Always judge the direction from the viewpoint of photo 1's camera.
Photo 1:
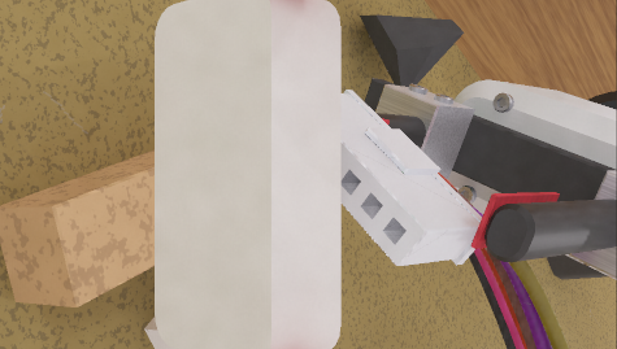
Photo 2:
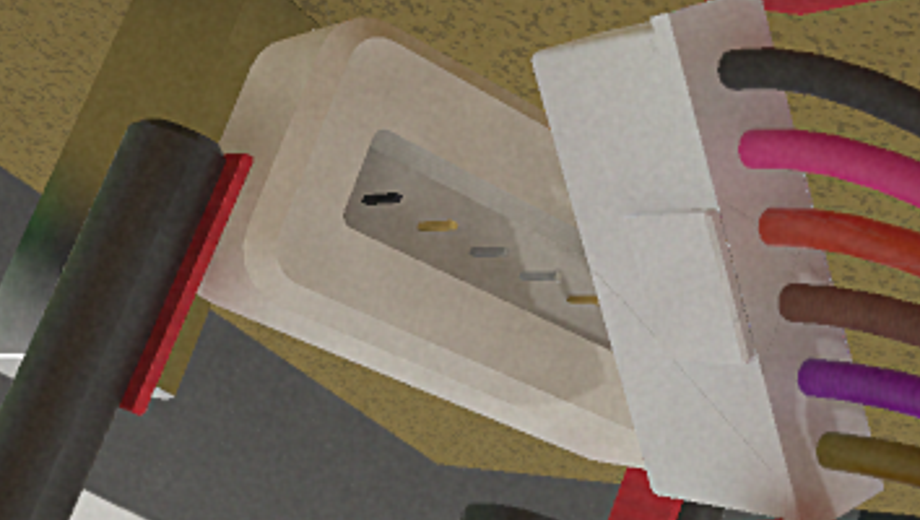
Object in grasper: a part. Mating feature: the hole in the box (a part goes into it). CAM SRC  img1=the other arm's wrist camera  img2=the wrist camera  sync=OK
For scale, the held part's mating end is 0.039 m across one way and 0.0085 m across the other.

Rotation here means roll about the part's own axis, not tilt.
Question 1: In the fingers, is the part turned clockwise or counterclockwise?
Clockwise
